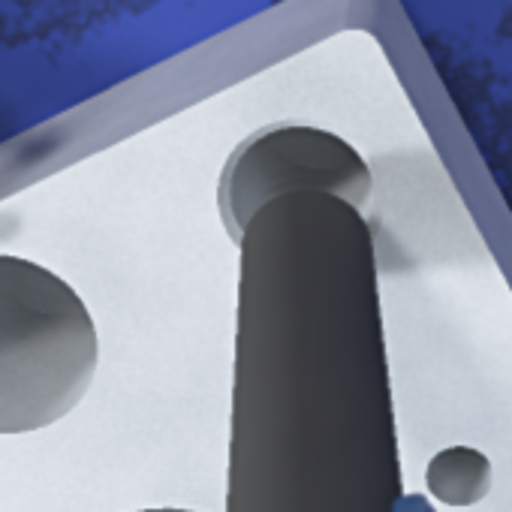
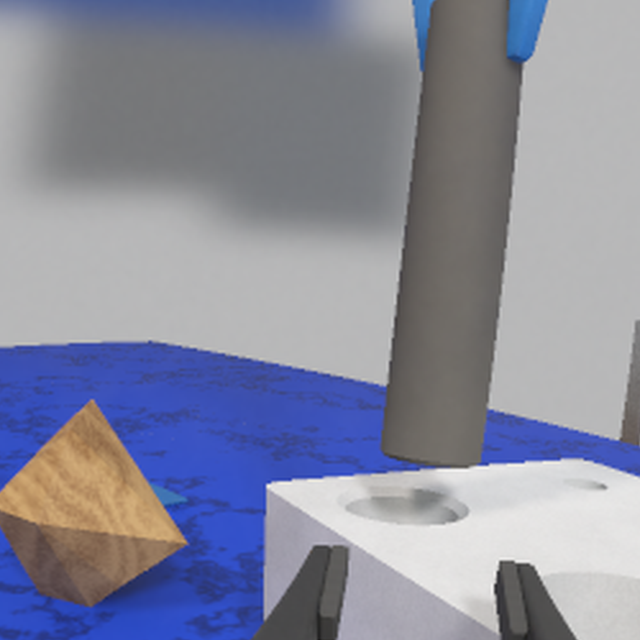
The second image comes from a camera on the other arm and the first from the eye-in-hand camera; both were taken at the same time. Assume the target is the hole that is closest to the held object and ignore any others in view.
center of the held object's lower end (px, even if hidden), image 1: (306, 248)
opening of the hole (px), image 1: (301, 198)
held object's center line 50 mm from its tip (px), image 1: (311, 389)
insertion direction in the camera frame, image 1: [-0.01, -0.32, 0.95]
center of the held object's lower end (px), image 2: (429, 459)
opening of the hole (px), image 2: (403, 504)
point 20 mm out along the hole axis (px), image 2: (411, 416)
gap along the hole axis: 10.2 mm
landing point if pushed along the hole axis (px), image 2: (425, 503)
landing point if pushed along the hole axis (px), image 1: (310, 226)
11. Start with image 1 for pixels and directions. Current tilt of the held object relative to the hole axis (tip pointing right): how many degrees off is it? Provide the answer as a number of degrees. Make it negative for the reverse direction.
-5
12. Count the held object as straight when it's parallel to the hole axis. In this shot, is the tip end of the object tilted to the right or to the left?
It's tilted to the left.
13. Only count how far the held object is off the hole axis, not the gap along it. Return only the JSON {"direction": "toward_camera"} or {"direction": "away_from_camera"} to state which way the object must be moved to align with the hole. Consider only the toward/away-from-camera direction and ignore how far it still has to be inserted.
{"direction": "toward_camera"}
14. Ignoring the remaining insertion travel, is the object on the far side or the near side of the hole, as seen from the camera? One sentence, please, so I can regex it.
It is on the far side.
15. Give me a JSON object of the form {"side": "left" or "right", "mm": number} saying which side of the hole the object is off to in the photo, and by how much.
{"side": "right", "mm": 2.6}
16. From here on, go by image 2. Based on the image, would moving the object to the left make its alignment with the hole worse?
No
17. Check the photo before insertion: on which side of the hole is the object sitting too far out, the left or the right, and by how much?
The right, 4.9 mm
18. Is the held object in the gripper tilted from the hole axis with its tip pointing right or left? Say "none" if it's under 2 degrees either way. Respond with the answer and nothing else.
none
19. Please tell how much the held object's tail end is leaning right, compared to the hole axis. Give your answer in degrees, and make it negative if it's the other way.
1
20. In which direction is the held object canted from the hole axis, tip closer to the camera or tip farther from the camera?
closer
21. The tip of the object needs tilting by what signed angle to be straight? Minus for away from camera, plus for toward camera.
-5°
